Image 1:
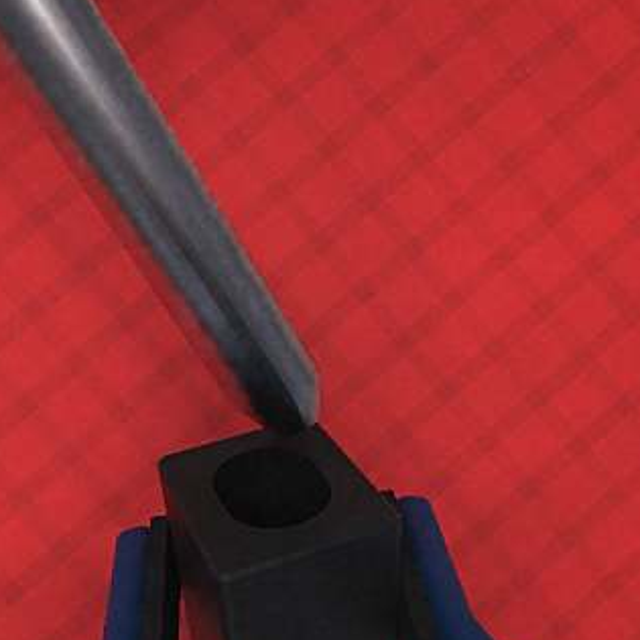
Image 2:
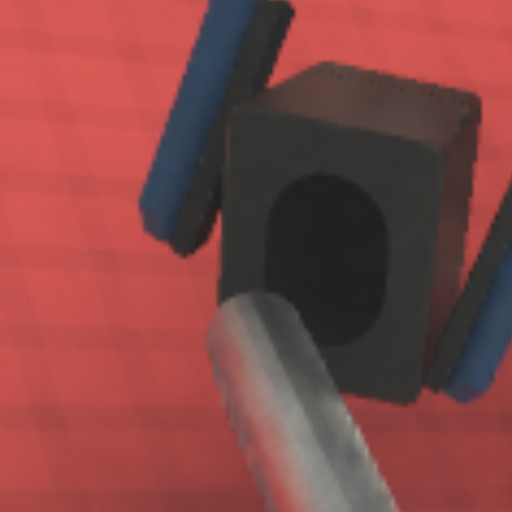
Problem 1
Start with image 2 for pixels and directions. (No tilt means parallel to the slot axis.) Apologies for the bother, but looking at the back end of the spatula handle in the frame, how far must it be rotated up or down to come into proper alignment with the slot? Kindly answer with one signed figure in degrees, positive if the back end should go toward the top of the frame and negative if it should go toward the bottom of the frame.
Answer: +17°
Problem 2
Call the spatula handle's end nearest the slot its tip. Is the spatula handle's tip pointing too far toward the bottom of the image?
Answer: No
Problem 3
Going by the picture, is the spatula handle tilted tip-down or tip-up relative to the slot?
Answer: tip-up
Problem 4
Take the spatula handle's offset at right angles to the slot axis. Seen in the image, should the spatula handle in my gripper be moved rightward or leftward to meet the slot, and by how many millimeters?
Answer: Rightward, 6 mm
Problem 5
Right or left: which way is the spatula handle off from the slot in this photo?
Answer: It's off to the left.
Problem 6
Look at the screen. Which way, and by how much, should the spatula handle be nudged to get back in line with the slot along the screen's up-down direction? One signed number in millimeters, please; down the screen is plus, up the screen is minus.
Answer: -5 mm
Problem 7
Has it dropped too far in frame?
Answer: Yes
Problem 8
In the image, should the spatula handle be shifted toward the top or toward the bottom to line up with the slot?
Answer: Toward the top
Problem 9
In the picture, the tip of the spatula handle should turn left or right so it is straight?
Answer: right
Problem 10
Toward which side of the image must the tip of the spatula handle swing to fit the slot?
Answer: Right
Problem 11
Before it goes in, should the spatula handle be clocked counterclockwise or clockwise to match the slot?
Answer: clockwise
